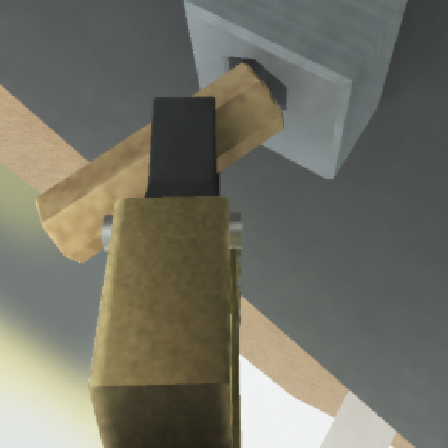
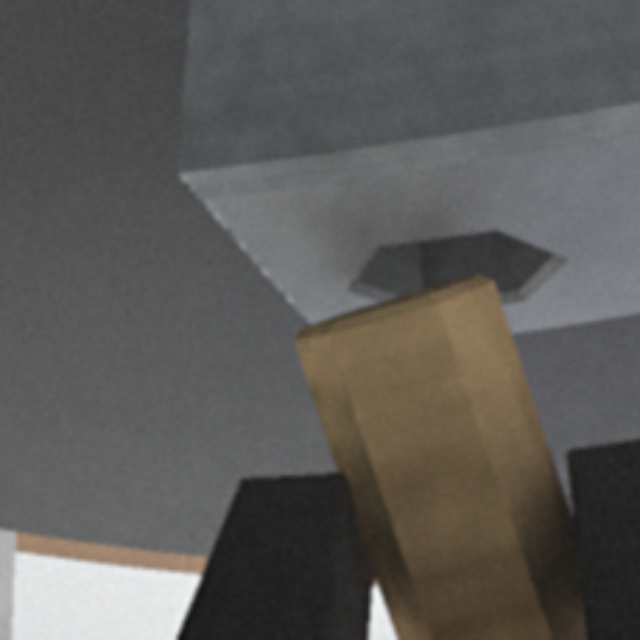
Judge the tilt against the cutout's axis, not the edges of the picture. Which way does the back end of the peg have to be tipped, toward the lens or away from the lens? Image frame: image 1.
Toward the lens

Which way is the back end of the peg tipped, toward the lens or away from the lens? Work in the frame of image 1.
Away from the lens

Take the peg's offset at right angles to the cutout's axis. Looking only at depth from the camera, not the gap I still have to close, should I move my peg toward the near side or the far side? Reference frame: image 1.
Toward the far side.

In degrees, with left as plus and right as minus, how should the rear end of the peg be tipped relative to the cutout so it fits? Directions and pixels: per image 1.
-21°

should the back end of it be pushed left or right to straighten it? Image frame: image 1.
right

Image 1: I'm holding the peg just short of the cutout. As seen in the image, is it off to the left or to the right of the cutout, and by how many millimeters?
To the right, 3 mm

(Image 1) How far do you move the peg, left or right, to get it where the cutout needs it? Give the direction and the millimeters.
3 mm left

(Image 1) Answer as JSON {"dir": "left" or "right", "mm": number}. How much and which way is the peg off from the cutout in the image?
{"dir": "right", "mm": 3}
